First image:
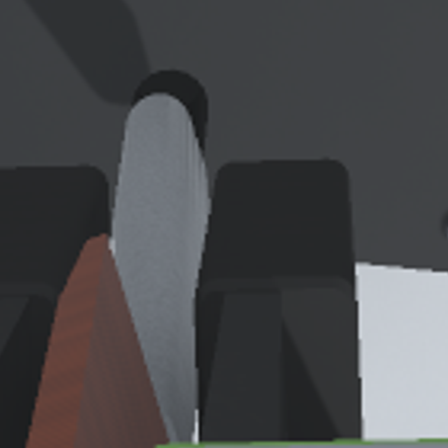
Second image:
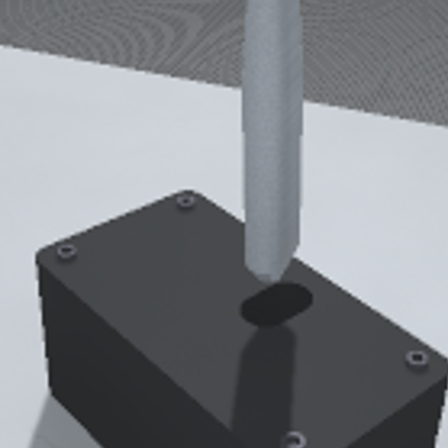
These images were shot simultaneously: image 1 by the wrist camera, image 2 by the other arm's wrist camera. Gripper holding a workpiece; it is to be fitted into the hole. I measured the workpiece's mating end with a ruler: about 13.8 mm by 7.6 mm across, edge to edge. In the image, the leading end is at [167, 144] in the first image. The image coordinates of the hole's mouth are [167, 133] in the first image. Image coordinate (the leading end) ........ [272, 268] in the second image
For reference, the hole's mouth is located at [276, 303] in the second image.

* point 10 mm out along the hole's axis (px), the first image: [165, 161]
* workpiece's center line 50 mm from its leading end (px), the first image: [161, 299]
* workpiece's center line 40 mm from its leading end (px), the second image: [273, 75]
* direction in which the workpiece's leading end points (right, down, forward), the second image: [0.00, 0.82, 0.58]
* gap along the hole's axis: 9.4 mm
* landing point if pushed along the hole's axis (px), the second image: [270, 307]
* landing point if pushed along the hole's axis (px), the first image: [168, 119]

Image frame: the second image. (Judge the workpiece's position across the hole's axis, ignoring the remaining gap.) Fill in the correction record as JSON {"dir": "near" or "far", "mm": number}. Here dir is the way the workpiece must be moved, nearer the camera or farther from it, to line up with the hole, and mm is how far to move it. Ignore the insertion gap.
{"dir": "far", "mm": 1.3}

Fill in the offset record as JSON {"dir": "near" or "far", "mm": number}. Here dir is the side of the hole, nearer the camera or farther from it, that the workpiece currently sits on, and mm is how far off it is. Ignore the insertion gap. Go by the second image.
{"dir": "near", "mm": 1.3}

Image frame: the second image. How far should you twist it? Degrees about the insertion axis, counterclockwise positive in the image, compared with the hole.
-24.4

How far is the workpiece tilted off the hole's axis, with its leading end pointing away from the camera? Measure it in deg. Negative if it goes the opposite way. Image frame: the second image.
2.7

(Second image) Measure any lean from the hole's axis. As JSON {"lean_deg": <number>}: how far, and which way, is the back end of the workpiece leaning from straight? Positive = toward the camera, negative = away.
{"lean_deg": 2.7}

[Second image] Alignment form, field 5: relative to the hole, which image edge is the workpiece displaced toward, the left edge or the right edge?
Left edge

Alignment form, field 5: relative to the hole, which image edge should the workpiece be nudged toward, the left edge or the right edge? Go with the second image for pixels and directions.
Right edge

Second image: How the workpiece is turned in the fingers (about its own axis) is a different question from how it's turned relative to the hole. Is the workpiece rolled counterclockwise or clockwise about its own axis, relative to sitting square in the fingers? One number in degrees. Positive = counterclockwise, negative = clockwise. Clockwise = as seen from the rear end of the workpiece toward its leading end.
15.9

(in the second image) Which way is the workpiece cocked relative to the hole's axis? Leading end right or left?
right

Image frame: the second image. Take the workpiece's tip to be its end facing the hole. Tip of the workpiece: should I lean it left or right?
Left.

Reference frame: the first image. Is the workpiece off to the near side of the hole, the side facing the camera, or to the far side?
near

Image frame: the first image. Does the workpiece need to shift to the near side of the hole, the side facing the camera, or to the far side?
far
